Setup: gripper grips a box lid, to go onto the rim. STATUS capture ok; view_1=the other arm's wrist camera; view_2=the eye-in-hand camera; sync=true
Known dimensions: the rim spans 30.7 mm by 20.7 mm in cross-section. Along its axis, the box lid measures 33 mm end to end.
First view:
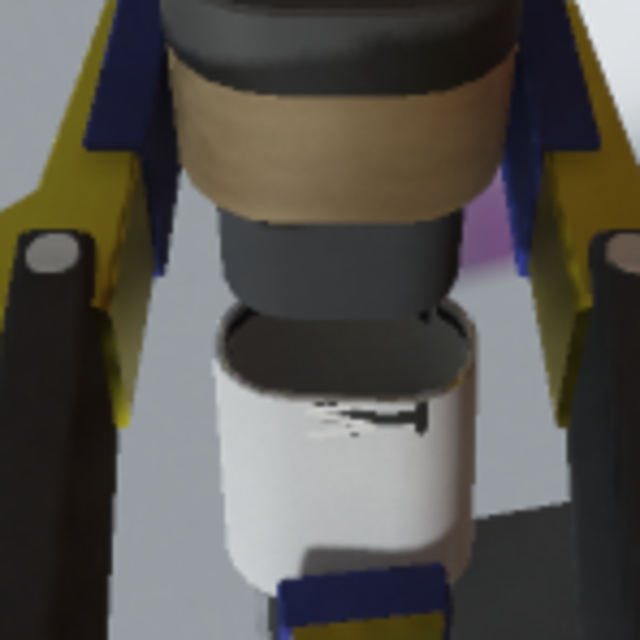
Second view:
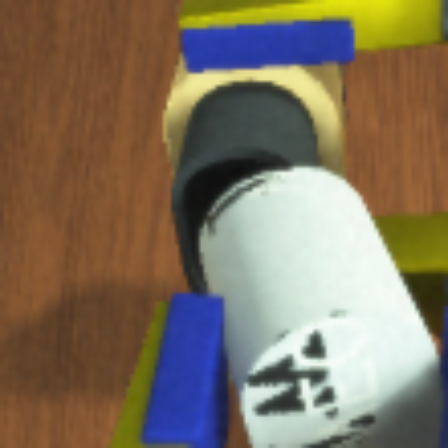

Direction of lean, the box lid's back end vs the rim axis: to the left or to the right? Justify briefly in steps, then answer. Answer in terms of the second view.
Leading end at [291, 270]
30 mm back along its center line: [343, 408]
If it were straight, that would be at [280, 413]
The difference has a component of 62.0 px to the right
At about 8.17 px/mm, that's 62.0 / 8.17 = 7.6 mm
Its back end leans asin(7.6 / 30) = 15° that way, so its leading end points to the left
Answer: right
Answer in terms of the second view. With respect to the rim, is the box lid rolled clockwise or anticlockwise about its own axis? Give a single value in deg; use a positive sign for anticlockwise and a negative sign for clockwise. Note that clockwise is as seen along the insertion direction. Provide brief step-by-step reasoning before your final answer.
Across its leading end, its midline runs from [210, 292] to [371, 247]
Matched to the rim, that would run from [209, 287] to [371, 253]
So it's rolled about 5° anticlockwise
Answer: 5
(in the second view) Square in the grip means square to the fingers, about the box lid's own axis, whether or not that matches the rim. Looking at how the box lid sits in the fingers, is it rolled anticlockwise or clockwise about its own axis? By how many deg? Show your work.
Across its leading end, its midline runs from [210, 292] to [371, 247]
Square in the fingers, that would run from [208, 280] to [372, 260]
So it's rolled about 10° anticlockwise
Answer: 10° anticlockwise
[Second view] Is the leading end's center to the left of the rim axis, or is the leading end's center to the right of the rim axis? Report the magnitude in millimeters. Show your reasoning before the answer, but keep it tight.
Leading end at [291, 270], rim at [246, 238]
Gap along the axis ≈ 7.8 mm
Pushed straight on, it lands at [293, 239]
Its miss has a component of 47.1 px to the right
Scale that way ≈ 6.74 px/mm
Offset = 47.1 / 6.74 = 7.0 mm
Answer: 7.0 mm right
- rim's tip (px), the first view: [340, 252]
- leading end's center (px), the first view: [345, 335]
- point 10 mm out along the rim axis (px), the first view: [340, 302]
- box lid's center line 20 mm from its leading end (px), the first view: [348, 456]
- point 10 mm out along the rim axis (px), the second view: [241, 278]
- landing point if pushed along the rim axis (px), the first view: [346, 296]
